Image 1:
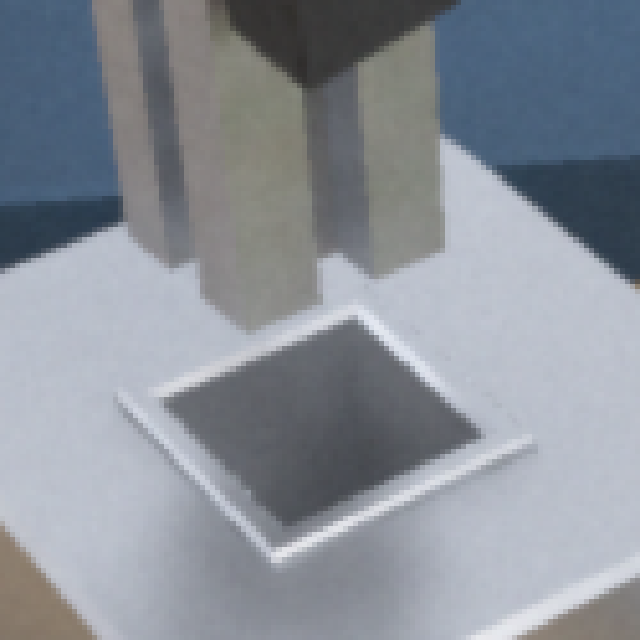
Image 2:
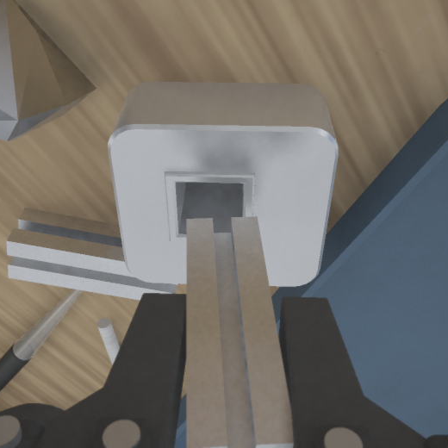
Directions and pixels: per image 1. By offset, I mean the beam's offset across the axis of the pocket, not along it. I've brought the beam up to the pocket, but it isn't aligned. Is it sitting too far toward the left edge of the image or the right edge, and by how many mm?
The left edge, 1.9 mm
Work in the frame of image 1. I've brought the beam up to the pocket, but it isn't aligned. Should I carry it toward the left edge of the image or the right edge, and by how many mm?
The right edge, 1.9 mm
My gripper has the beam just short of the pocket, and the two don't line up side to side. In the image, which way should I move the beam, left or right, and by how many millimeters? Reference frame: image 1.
Right, 1.9 mm
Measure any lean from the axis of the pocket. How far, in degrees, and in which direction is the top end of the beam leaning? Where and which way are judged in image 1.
3° to the left
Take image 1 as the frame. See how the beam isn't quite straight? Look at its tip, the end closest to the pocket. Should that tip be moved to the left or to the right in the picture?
Left
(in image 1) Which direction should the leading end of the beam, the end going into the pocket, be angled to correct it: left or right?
left
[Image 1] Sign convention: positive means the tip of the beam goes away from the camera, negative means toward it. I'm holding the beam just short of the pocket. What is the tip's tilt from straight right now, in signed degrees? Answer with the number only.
-4
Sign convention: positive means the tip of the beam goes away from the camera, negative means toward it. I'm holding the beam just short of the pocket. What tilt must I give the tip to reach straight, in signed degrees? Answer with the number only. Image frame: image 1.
4
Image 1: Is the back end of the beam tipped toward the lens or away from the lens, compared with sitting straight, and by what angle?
Away from the lens, 4°
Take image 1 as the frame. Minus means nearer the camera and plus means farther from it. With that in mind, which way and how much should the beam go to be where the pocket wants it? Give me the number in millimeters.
-2.7 mm
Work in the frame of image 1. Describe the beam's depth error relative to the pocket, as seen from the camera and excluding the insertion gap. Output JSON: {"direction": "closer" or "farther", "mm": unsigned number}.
{"direction": "farther", "mm": 2.7}
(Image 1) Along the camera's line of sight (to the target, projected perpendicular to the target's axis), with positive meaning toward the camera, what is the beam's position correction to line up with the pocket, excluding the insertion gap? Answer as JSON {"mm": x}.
{"mm": 2.7}
